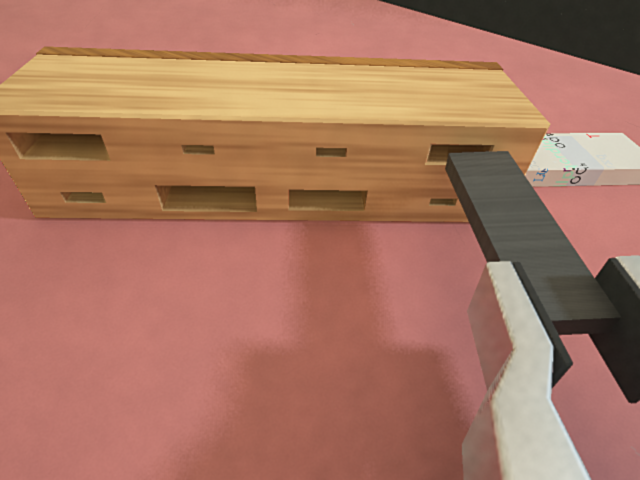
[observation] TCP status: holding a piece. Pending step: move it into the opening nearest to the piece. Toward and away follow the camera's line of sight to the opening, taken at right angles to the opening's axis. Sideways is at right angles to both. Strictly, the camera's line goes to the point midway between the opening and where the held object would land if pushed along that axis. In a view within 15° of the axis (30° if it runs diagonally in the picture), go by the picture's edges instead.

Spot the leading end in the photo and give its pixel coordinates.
(475, 160)
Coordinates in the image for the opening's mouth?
(459, 155)
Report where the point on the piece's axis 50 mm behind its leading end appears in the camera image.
(534, 264)
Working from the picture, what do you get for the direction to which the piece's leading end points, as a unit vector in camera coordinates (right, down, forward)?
[-0.04, -0.70, 0.71]
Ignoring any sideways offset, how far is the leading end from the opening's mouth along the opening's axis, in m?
0.0028 m
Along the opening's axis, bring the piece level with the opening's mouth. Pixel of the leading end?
(473, 155)
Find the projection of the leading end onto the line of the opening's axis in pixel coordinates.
(461, 159)
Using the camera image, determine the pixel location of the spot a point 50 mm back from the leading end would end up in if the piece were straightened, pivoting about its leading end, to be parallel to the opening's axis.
(534, 264)
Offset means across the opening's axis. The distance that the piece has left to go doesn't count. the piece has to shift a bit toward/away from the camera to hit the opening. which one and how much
toward, 3.4 mm
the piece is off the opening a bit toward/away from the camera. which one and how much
away, 3.4 mm
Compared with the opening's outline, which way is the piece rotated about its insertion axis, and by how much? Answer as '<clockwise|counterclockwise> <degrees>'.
counterclockwise 4
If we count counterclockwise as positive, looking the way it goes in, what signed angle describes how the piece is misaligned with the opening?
4°
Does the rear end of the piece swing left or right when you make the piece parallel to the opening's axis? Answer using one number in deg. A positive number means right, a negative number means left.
0
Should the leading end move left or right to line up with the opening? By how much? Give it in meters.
Left, 0.0041 m
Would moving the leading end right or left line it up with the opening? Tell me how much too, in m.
Left, 0.0041 m
